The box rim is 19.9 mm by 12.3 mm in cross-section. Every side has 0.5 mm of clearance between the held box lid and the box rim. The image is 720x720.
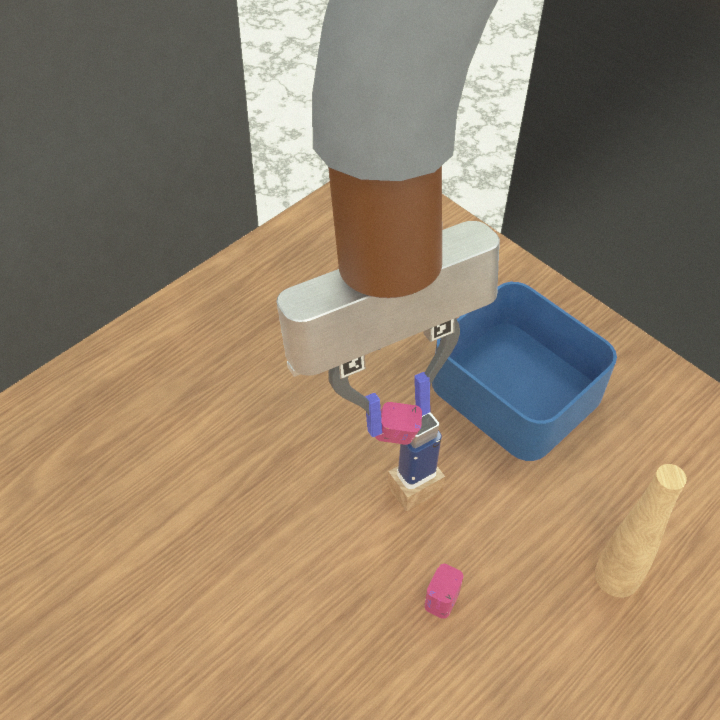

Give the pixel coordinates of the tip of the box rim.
[422, 424]

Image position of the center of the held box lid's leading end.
[393, 430]

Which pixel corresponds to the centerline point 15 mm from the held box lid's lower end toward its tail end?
[398, 422]

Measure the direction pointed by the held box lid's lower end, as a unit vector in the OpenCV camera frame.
[-0.16, 0.38, 0.91]

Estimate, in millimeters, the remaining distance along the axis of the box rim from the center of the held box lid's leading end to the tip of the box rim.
3.8 mm

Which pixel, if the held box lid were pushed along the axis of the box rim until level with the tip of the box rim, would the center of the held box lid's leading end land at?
[393, 433]

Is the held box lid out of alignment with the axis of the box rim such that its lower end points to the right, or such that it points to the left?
Left

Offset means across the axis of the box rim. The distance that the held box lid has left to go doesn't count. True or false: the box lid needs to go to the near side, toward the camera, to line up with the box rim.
False

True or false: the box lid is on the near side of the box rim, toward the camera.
True

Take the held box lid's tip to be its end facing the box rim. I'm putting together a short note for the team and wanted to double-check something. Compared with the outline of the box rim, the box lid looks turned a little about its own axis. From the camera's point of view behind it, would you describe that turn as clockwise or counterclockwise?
Clockwise

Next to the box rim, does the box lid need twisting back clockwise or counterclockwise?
counterclockwise

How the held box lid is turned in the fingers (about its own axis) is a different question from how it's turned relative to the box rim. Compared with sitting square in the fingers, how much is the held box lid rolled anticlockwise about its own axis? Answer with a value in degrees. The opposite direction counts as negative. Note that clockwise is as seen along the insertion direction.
-31

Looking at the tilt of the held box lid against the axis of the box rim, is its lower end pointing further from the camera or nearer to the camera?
Further
